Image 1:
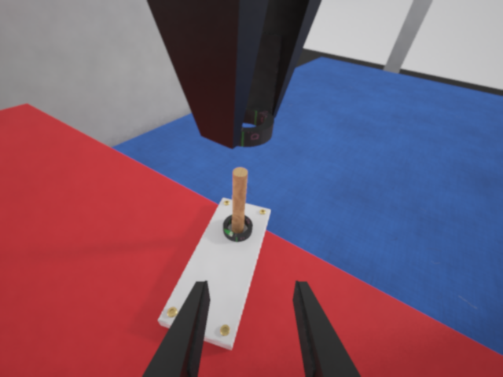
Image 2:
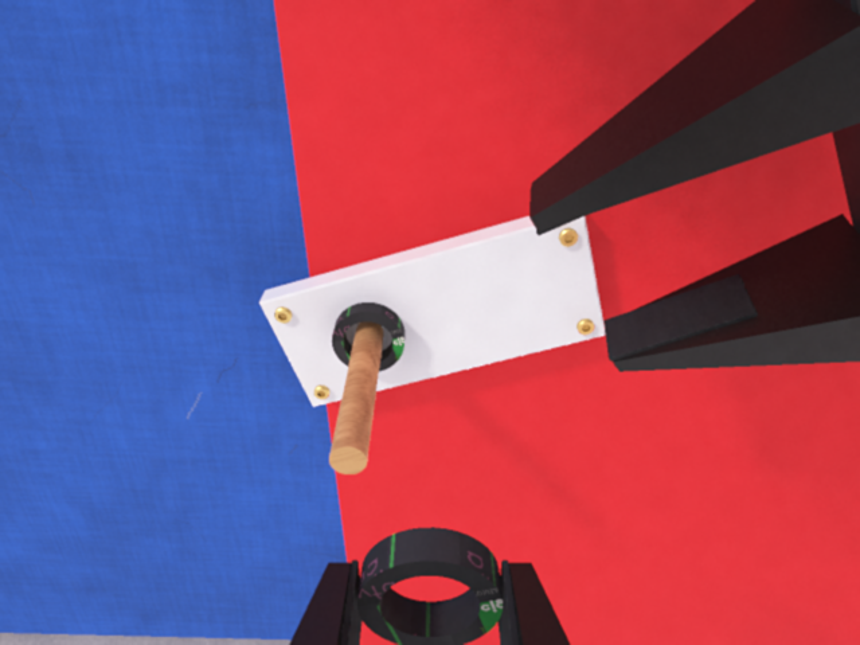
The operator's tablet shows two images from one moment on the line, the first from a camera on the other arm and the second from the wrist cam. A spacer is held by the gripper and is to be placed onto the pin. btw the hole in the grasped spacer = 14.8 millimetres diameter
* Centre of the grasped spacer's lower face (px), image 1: (244, 132)
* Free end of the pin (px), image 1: (240, 171)
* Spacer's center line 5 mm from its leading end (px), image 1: (244, 119)
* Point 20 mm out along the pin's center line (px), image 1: (241, 140)
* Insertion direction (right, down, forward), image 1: [-0.07, 0.73, 0.68]
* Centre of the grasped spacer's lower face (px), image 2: (430, 572)
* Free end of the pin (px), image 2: (348, 460)
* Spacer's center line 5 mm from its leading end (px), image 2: (429, 602)
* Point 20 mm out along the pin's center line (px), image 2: (335, 535)
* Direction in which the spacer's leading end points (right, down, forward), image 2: [0.01, -0.51, 0.86]
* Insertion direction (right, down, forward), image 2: [0.00, -0.51, 0.86]
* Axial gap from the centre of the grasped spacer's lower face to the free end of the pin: 37 mm
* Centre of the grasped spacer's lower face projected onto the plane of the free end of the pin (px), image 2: (430, 417)
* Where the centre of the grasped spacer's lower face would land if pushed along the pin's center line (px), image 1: (240, 200)
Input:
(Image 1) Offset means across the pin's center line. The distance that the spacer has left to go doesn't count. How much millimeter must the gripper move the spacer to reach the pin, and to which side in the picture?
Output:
1 mm to the left
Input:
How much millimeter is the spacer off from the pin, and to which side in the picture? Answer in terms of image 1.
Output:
1 mm to the right
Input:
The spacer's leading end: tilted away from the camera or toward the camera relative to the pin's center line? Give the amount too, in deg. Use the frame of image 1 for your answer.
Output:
0°
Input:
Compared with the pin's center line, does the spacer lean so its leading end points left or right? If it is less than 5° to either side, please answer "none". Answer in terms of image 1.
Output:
none
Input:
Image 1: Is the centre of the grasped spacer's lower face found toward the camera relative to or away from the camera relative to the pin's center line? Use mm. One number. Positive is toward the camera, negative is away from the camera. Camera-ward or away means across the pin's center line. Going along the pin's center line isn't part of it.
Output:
22
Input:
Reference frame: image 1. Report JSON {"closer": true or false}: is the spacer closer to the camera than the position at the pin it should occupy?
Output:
{"closer": true}
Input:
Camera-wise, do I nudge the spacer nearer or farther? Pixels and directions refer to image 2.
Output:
farther
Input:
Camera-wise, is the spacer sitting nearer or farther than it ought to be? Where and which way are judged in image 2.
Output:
nearer
